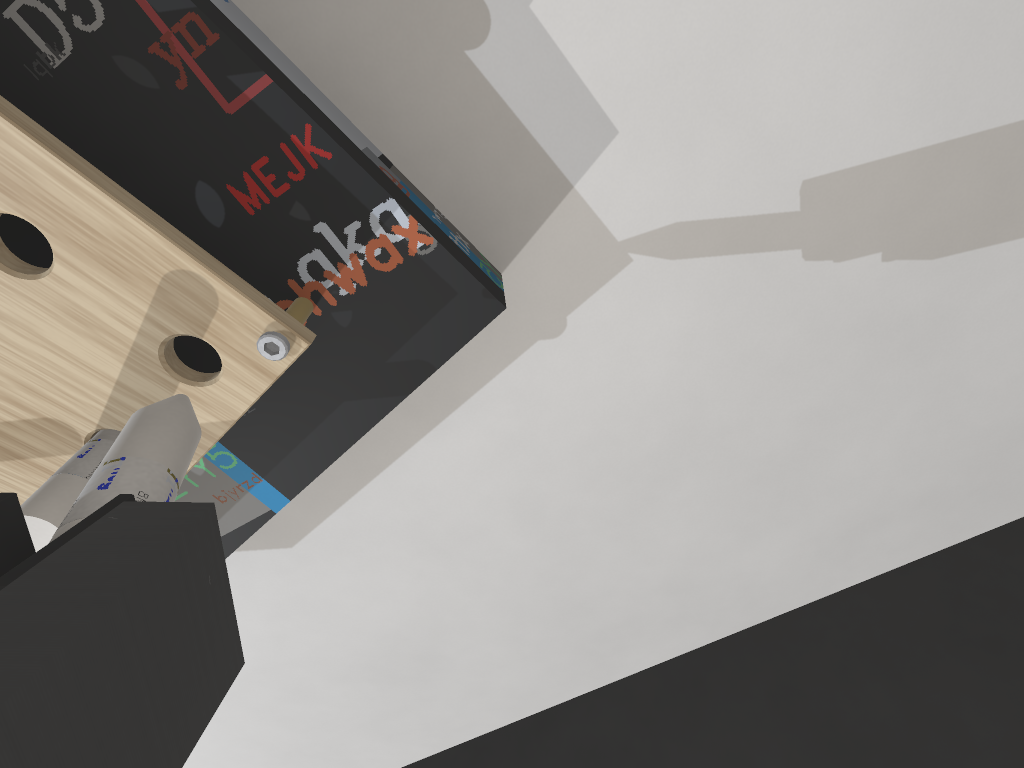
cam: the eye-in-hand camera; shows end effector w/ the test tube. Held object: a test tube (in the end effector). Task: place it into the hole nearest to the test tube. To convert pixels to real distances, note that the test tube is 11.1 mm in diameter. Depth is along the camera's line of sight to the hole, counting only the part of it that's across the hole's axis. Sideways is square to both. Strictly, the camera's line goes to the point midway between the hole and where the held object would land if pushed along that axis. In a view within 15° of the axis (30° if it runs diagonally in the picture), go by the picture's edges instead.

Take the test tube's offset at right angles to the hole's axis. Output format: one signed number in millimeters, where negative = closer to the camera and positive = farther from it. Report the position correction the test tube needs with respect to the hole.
5.6
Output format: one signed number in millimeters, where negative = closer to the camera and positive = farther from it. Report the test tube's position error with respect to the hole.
-5.6
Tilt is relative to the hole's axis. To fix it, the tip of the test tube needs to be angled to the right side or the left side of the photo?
It needs to be angled to the right side.
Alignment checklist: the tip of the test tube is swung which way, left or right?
left
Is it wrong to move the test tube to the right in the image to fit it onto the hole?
Yes
